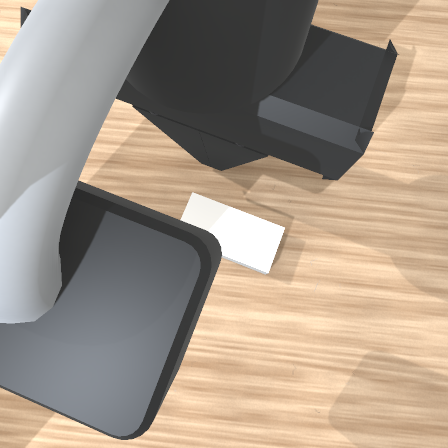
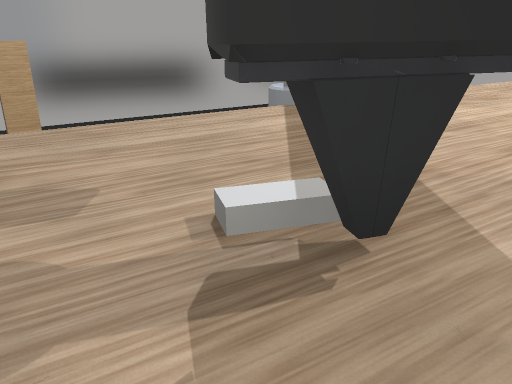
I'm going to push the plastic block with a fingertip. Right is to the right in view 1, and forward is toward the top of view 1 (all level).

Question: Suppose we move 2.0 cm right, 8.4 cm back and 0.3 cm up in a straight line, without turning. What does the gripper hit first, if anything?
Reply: The plastic block
